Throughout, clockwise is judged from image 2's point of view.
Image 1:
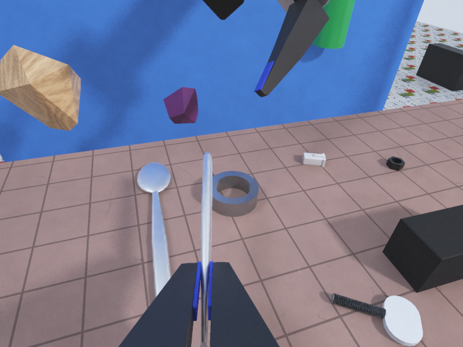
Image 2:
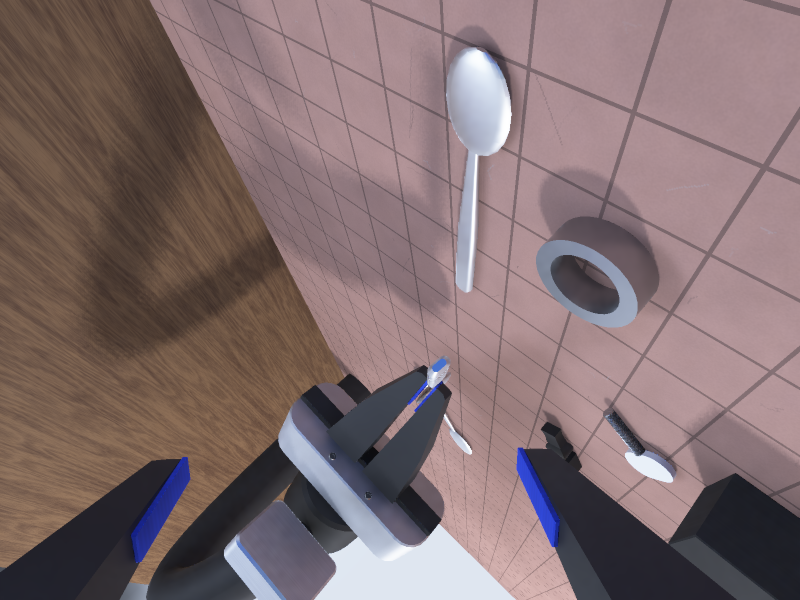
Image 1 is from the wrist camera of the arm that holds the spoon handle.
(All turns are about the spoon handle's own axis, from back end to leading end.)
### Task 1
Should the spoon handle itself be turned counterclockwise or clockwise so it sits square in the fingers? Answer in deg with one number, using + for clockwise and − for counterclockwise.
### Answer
-4
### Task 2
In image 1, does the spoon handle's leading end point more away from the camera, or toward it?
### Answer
Away
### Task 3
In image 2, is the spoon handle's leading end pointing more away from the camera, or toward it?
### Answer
Toward
